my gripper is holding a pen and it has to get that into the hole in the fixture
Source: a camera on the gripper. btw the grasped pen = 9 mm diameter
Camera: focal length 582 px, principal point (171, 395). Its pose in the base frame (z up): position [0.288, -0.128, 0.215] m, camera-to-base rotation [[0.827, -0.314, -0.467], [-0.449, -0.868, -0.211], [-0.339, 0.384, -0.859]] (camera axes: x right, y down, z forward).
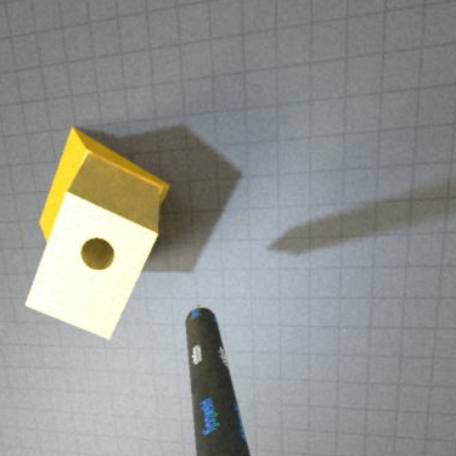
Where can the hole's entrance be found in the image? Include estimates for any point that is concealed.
(97, 254)
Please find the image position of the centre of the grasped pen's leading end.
(198, 306)
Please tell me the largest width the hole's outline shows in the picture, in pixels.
35 px
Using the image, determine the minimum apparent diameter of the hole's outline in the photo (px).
32 px
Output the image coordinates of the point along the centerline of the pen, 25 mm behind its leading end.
(202, 333)
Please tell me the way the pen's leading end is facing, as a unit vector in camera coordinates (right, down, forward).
[0.00, -0.43, 0.90]
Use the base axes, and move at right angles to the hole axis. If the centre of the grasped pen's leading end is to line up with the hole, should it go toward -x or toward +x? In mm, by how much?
-x, 16.5 mm
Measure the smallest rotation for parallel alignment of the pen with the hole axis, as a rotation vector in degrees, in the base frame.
[7, -4, -3]
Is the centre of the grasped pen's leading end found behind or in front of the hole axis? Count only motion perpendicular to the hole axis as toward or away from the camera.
behind
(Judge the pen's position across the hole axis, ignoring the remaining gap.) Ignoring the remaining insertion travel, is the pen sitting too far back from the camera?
Yes.
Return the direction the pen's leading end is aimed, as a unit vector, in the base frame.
[-0.29, 0.18, -0.94]
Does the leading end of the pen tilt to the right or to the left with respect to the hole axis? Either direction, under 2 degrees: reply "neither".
neither
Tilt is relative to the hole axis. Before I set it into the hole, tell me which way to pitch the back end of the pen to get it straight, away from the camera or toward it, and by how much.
Away from the camera by 8.7°
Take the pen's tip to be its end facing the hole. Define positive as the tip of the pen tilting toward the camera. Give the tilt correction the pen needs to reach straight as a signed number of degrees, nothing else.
8.7
